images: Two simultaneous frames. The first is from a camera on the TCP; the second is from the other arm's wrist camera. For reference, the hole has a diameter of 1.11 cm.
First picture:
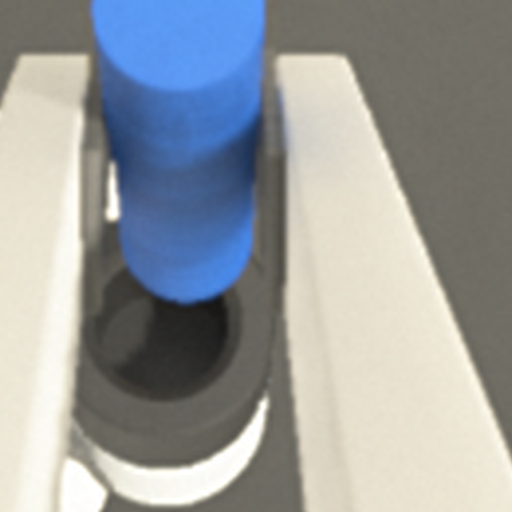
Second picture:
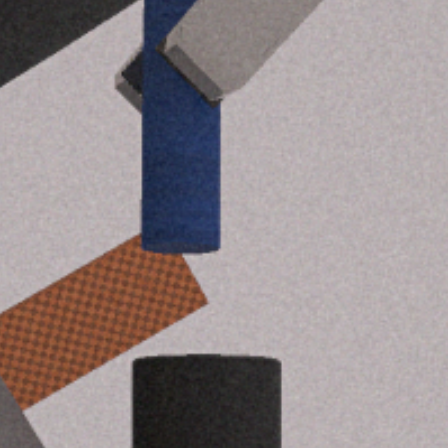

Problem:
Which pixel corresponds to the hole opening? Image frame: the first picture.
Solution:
[161, 318]
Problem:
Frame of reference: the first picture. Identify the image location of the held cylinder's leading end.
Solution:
[186, 235]
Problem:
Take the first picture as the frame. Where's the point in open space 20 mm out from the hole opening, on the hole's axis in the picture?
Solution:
[159, 250]
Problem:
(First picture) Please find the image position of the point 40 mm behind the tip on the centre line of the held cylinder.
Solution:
[179, 46]
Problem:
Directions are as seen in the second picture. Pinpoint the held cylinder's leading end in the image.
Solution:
[180, 248]
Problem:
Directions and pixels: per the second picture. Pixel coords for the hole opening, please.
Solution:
[206, 359]
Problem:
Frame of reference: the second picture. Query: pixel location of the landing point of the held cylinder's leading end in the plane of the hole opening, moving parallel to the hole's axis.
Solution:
[179, 360]
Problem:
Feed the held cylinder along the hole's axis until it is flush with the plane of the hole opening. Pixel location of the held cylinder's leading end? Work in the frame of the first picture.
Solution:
[186, 284]
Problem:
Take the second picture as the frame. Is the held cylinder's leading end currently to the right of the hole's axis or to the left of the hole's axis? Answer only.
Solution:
Left
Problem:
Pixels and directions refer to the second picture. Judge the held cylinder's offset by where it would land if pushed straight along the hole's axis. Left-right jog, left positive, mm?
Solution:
-3.4 mm
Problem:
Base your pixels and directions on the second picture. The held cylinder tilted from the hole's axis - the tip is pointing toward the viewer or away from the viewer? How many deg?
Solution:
Away, 1°
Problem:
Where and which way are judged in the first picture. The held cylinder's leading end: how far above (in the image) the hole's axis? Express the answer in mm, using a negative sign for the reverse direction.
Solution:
2.8
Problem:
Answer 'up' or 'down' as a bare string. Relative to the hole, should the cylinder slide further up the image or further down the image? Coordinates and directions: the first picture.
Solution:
down
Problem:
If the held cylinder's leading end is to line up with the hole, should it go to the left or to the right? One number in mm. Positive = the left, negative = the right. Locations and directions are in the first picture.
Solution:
2.1
